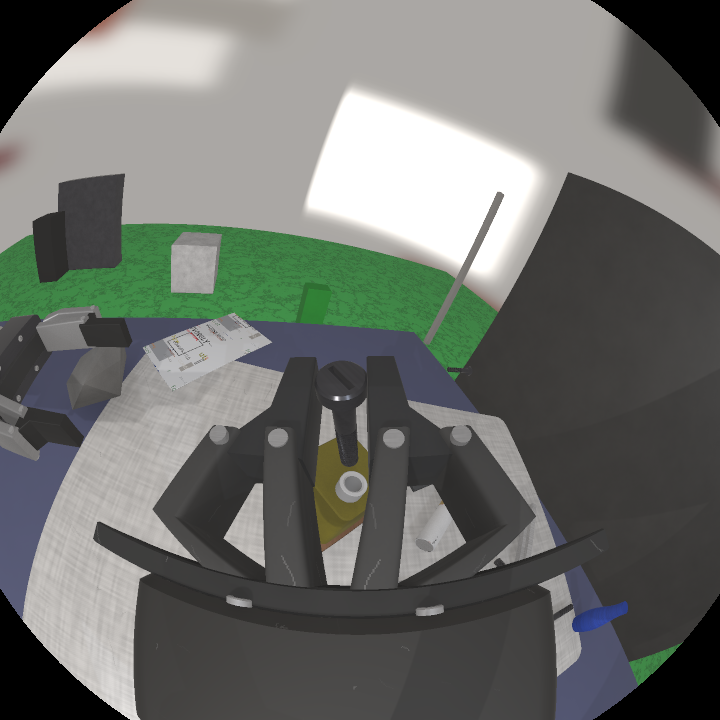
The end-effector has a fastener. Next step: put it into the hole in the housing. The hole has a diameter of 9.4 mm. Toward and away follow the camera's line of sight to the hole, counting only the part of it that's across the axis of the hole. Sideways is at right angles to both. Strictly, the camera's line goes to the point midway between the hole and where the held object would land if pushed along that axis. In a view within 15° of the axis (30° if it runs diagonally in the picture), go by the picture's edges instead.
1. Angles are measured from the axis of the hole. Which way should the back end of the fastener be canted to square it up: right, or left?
It should be canted right.
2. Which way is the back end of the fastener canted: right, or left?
It's canted left.
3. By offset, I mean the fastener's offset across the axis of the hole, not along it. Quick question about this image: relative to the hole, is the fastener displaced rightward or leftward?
It's displaced leftward.
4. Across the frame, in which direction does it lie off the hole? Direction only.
left
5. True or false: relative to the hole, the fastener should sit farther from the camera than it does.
True
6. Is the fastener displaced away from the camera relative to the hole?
No
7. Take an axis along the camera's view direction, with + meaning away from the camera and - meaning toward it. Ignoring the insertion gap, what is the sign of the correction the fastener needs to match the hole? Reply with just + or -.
+
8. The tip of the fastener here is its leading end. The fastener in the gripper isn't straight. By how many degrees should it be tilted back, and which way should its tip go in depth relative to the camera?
15°, tip toward the camera
